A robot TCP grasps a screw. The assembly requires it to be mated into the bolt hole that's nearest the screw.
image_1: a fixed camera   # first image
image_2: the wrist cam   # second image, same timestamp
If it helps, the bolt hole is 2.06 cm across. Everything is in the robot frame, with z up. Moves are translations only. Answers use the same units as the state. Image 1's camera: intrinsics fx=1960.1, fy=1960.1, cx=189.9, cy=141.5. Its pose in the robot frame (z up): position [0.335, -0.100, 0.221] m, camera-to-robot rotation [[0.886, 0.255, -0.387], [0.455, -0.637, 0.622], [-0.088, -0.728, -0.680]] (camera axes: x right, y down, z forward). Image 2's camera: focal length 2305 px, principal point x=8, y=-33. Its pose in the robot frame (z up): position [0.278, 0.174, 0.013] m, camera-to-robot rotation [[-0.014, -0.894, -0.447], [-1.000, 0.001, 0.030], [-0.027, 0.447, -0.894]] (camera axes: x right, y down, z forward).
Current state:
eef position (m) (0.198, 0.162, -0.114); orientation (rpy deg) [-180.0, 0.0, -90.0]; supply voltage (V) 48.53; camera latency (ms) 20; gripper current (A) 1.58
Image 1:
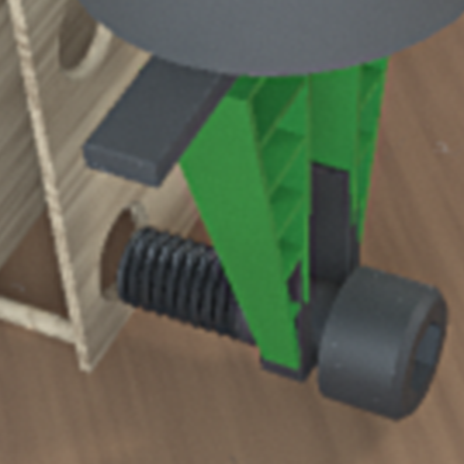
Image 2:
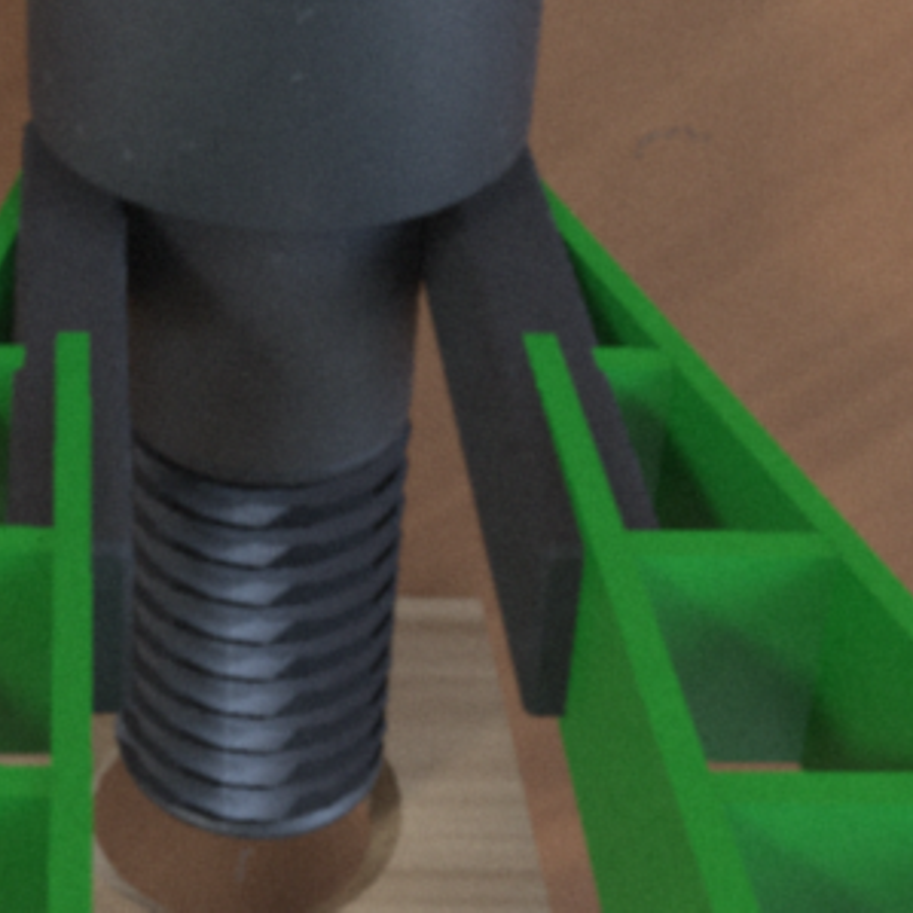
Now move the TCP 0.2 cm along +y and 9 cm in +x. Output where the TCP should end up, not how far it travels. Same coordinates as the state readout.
(0.288, 0.164, -0.114)
